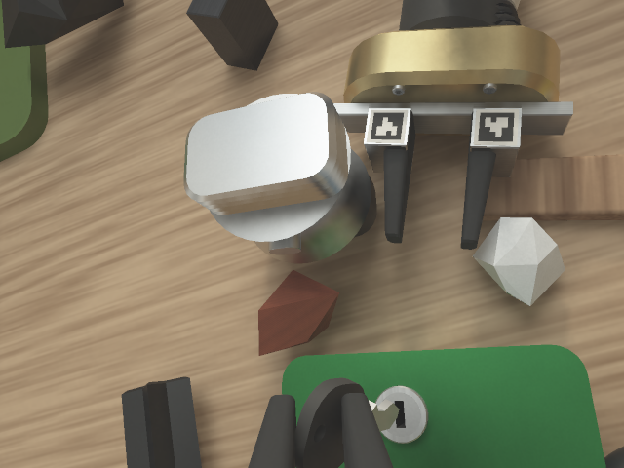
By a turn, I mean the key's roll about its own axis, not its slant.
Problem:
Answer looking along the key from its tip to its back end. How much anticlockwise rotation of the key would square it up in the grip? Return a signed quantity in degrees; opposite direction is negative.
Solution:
-21
